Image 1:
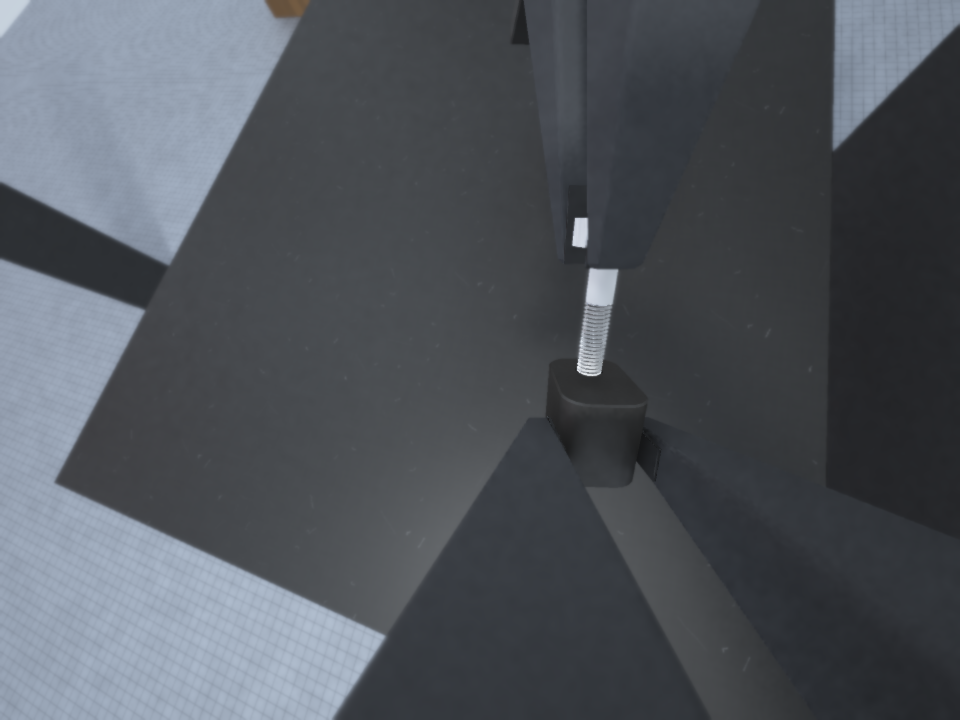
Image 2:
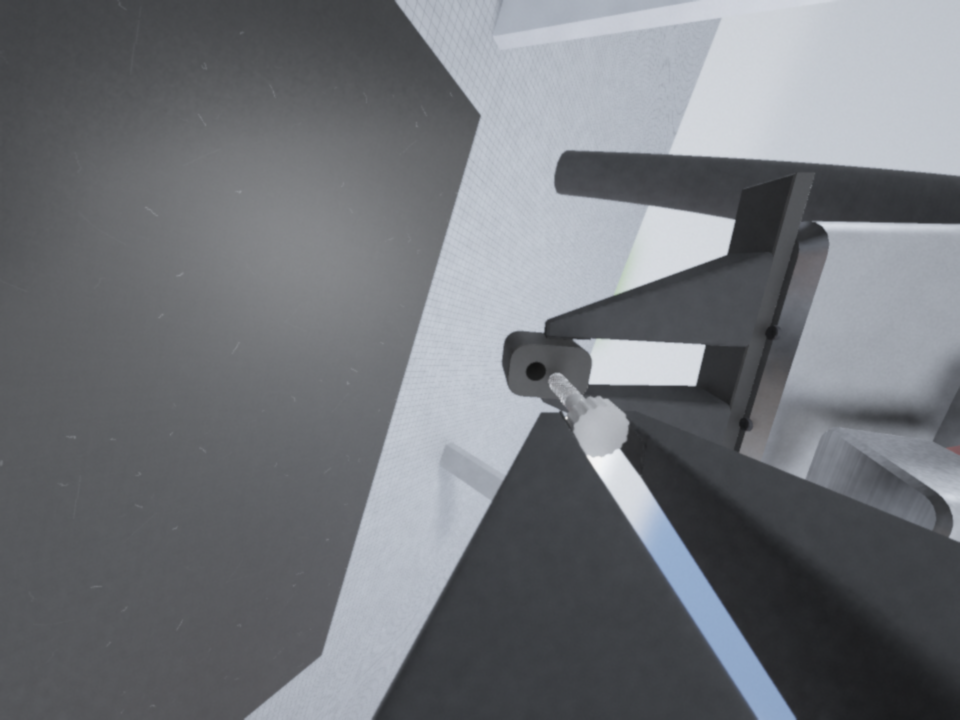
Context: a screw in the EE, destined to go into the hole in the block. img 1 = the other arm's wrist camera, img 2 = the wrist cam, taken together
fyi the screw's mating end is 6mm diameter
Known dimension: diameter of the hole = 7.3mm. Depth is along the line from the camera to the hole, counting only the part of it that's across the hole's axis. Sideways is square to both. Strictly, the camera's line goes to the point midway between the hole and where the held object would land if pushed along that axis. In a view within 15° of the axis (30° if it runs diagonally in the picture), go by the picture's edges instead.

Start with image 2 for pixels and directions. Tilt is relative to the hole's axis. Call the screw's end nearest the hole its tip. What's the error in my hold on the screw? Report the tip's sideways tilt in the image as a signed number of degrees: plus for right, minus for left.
-3°
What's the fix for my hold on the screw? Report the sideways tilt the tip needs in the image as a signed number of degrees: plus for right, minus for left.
3°
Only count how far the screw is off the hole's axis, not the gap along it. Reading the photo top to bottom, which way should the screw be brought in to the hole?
Toward the top
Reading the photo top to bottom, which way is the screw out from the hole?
Toward the bottom
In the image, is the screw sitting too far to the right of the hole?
Yes
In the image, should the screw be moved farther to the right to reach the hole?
No
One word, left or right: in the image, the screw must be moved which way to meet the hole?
left
